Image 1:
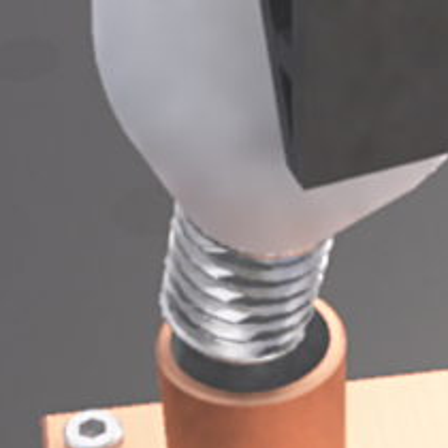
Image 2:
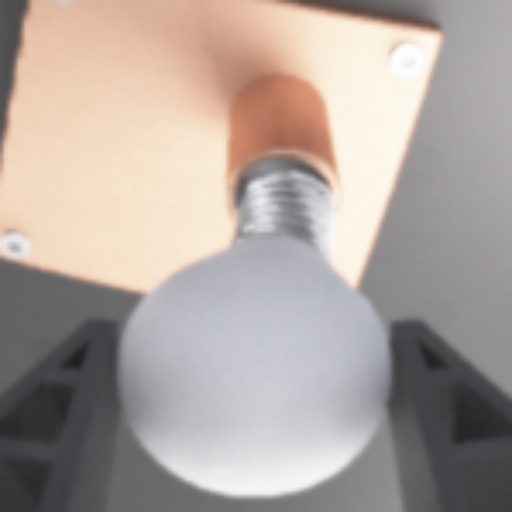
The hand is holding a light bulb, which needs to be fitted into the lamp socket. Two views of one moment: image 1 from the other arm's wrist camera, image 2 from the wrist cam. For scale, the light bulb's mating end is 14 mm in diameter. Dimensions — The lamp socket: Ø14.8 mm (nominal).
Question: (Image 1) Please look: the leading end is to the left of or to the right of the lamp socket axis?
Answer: Left
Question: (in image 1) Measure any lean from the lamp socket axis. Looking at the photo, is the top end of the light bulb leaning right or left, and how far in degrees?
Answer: Right, 11°
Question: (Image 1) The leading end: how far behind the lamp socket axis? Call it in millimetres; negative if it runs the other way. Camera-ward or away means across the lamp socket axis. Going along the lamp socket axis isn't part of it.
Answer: 0.6
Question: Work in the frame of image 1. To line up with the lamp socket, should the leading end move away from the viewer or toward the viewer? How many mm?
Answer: Toward, 0.6 mm
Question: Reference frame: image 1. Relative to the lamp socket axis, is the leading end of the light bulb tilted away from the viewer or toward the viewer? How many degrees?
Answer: Away, 6°
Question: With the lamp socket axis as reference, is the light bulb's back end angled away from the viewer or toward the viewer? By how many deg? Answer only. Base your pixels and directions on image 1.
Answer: Toward, 6°
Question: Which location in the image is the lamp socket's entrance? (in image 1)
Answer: (250, 339)
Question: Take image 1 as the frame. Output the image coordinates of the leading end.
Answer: (234, 312)
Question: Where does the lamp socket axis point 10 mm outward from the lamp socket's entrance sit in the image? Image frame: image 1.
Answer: (245, 251)
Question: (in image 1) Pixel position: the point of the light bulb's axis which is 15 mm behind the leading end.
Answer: (260, 187)
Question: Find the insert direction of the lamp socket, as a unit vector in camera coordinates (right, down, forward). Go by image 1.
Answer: [0.05, 0.68, 0.73]
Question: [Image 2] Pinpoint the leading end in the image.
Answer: (290, 203)
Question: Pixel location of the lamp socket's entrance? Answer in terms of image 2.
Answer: (283, 199)
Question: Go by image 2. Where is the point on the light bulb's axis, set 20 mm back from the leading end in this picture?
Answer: (270, 300)
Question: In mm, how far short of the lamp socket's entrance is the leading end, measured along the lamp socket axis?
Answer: 2.8 mm
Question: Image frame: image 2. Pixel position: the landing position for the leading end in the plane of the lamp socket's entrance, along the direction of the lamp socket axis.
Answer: (290, 193)
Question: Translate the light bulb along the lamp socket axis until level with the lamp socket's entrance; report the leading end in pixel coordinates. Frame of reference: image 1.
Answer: (236, 335)
